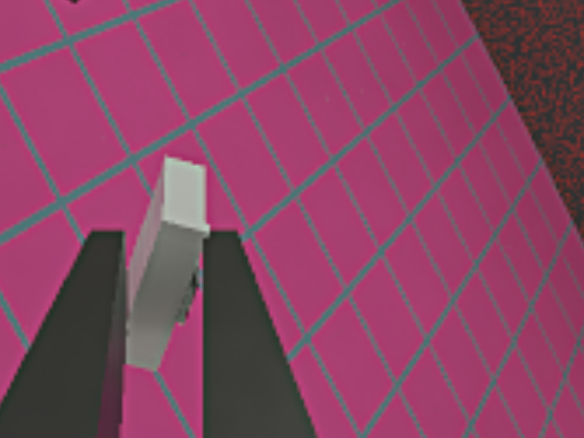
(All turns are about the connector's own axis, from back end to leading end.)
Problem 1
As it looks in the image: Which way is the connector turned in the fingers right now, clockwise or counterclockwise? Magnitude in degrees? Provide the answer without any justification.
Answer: Clockwise, 18°
